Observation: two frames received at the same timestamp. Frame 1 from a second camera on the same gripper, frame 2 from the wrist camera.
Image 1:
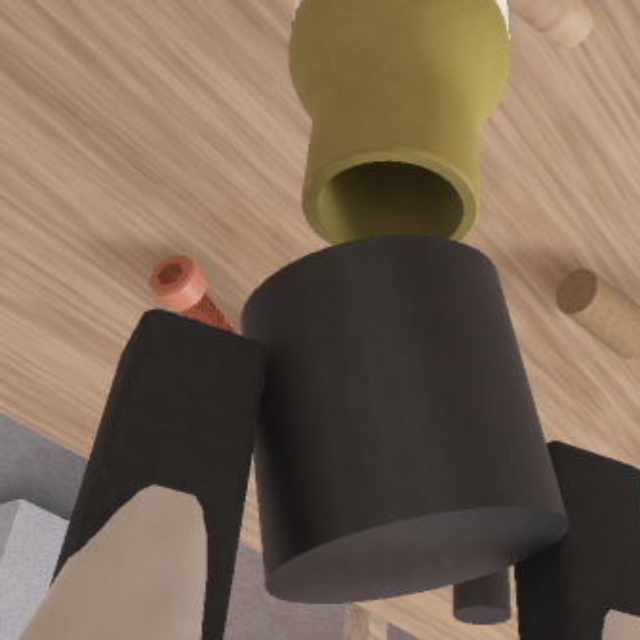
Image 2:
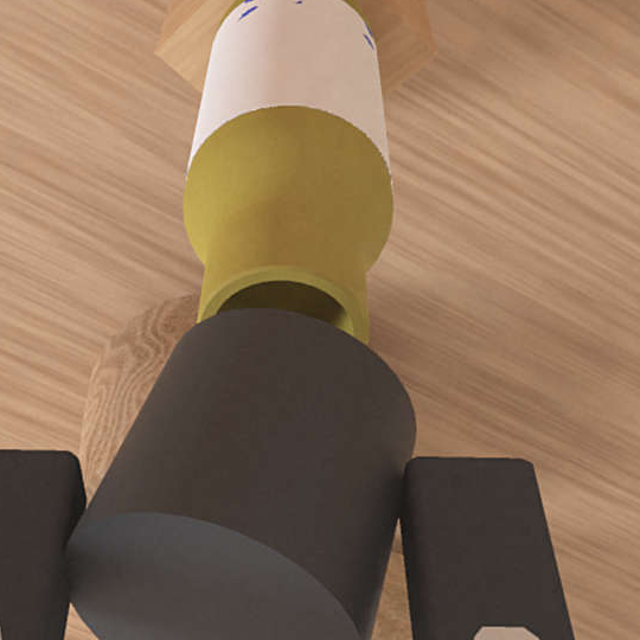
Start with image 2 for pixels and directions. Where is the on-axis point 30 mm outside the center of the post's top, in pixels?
[270, 610]
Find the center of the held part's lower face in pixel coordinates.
[288, 406]
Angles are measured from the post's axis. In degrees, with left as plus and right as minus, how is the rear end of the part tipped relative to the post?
+14°
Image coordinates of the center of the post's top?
[282, 335]
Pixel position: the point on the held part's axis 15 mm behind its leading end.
[237, 542]
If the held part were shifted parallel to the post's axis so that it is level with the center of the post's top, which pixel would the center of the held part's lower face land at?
[291, 328]
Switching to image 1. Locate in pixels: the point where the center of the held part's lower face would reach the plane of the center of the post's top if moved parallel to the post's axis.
[377, 213]
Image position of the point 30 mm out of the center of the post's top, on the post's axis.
[372, 519]
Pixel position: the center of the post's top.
[390, 210]
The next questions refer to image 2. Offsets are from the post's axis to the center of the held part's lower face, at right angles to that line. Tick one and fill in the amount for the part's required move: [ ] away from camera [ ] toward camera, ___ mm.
Away from camera, 1 mm
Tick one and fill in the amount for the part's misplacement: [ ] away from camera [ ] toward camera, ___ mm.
Toward camera, 1 mm
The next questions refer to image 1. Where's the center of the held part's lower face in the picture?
[371, 303]
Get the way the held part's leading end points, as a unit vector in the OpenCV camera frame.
[-0.19, -0.79, 0.58]
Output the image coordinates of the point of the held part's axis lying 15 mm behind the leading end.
[402, 469]
